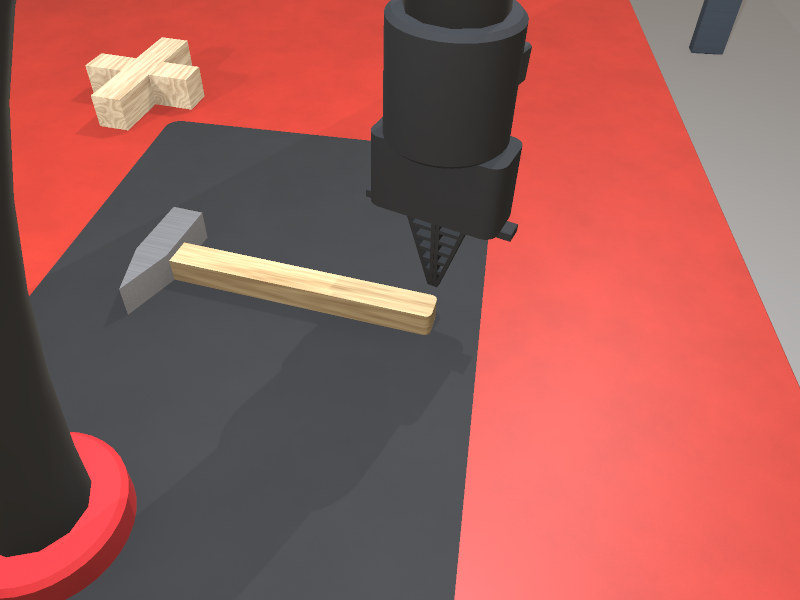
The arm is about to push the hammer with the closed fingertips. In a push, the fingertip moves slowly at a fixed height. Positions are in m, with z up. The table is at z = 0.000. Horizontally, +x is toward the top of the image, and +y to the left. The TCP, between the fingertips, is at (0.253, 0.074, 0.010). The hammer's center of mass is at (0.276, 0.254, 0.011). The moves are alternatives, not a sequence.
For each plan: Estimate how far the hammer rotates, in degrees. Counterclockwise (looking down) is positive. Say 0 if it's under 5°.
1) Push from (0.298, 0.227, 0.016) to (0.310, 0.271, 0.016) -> 32
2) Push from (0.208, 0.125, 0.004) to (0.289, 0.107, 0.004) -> 26
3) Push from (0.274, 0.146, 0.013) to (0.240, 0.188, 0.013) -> -18
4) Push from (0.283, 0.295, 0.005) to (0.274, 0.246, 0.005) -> 0
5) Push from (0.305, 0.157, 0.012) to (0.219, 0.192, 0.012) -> -30
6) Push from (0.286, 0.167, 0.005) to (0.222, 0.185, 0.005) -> -27
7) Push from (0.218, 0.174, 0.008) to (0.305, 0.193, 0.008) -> 46
